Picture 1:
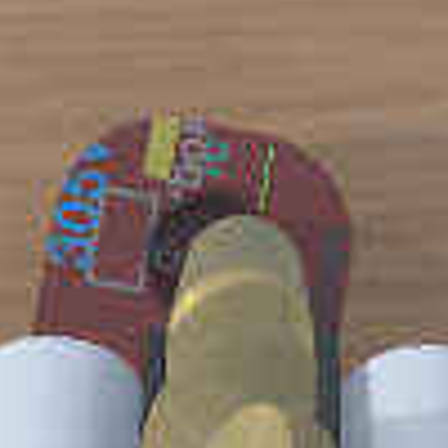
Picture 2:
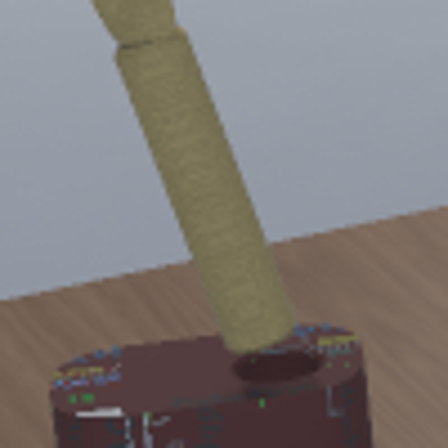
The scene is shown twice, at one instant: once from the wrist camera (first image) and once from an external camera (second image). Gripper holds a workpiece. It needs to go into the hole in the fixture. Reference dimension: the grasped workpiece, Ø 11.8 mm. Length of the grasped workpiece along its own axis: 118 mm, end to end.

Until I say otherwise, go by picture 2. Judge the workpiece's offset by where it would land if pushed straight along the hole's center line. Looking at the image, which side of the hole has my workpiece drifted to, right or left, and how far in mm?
Left, 1.7 mm

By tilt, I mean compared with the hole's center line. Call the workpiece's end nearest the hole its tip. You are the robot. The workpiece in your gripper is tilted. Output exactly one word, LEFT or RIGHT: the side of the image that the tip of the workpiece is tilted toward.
RIGHT

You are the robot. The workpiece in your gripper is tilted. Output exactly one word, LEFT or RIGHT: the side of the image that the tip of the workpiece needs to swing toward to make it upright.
LEFT

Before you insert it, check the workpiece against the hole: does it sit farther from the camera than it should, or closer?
Closer

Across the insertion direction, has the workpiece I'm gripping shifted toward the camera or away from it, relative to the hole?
It has shifted toward the camera.
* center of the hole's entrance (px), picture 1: [217, 257]
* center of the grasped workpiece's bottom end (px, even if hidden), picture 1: [242, 272]
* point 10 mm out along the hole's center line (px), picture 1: [223, 244]
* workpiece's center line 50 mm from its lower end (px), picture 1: [240, 338]
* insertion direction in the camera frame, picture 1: [-0.08, 0.16, 0.98]
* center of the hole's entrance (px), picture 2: [278, 364]
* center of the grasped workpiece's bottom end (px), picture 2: [264, 340]
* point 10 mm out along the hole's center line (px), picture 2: [271, 306]
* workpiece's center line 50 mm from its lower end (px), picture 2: [153, 54]
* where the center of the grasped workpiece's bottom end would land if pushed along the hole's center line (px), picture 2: [267, 371]
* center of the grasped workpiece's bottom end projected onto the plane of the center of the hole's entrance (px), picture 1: [238, 278]
